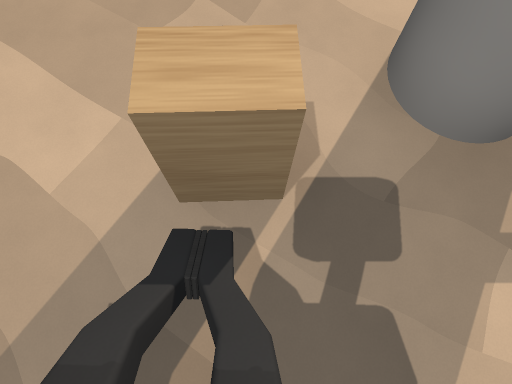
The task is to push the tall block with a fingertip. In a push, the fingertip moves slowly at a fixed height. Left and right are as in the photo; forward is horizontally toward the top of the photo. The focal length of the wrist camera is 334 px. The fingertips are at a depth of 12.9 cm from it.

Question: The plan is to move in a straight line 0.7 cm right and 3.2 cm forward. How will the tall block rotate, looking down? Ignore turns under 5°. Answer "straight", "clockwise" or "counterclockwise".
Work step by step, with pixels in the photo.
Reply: The push goes from (202, 239) to (225, 164).
In the photo, it goes mostly up.
The center of mass is at (226, 131). Projected to the push's height, it's at (227, 147).
The push's line passes through the center of mass.
Pushing up, through the center of mass, slides it with almost no turn.
Answer: straight

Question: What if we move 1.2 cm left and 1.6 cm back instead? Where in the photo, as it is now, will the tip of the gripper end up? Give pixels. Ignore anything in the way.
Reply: (167, 283)

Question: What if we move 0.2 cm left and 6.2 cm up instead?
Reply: (154, 173)
